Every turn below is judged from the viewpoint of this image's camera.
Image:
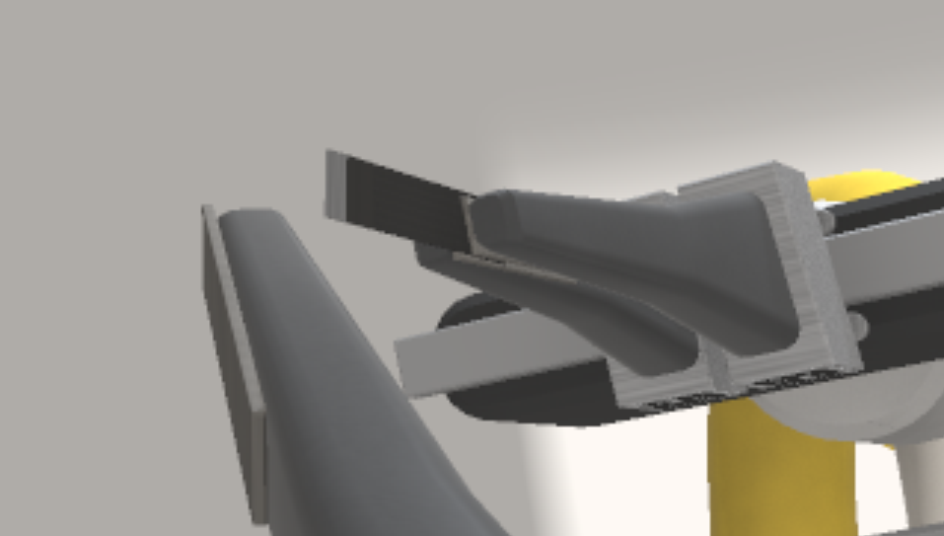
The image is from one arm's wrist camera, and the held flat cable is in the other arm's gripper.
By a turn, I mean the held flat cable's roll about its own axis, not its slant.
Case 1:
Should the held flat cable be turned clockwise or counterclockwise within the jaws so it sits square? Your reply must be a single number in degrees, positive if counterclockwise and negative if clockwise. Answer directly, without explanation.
12
